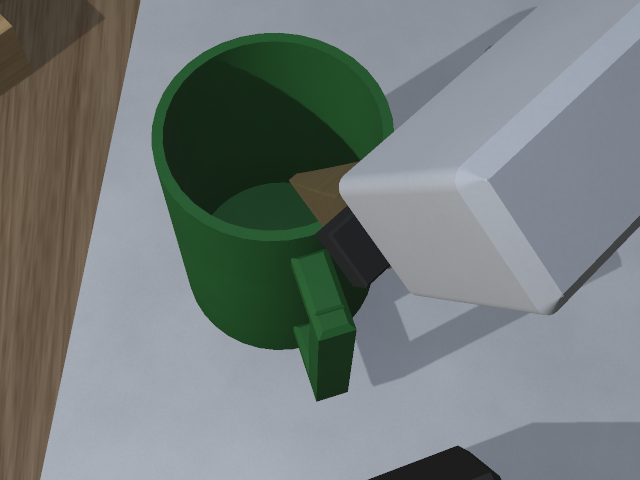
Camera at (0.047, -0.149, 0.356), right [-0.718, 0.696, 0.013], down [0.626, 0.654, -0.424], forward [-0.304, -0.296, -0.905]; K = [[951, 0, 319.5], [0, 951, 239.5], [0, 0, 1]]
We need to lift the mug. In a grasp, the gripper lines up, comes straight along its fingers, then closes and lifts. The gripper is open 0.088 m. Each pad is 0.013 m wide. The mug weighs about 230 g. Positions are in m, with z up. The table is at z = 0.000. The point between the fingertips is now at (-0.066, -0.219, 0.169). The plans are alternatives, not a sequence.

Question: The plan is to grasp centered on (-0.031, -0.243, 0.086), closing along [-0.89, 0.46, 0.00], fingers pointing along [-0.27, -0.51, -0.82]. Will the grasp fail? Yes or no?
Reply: No

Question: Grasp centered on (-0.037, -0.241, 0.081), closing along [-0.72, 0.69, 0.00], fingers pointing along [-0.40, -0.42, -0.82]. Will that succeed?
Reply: Yes

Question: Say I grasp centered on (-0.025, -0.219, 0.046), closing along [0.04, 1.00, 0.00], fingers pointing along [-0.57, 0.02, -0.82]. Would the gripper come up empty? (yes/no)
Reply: yes

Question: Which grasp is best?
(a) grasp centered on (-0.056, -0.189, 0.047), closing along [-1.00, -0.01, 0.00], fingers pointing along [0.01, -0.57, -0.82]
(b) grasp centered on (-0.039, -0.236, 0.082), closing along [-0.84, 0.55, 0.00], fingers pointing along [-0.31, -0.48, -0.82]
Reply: (b)

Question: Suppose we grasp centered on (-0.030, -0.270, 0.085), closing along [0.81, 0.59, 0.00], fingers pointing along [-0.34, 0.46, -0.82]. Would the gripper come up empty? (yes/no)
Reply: yes

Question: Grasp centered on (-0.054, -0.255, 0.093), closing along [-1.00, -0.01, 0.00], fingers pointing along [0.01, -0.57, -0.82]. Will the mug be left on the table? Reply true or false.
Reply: false

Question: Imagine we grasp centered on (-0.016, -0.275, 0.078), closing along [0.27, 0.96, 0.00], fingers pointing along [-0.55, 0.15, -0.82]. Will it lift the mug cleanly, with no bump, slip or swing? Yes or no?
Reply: No

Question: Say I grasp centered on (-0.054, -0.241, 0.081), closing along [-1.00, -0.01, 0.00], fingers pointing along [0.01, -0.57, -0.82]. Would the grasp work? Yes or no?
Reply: Yes

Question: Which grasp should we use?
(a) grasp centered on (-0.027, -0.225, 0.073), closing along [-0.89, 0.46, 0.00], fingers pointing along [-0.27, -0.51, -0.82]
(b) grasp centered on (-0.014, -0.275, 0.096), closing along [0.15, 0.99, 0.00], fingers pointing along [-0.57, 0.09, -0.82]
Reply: (a)
